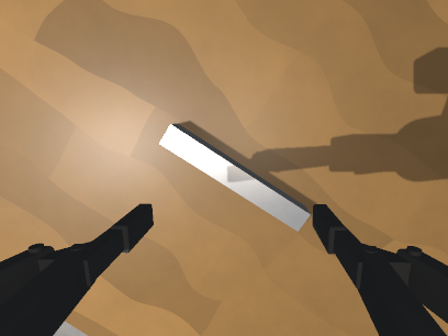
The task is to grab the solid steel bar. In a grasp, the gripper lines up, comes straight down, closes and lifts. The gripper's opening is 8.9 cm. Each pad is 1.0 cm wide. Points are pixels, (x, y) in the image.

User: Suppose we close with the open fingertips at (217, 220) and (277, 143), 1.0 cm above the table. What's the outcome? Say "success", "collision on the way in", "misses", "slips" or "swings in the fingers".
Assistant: success
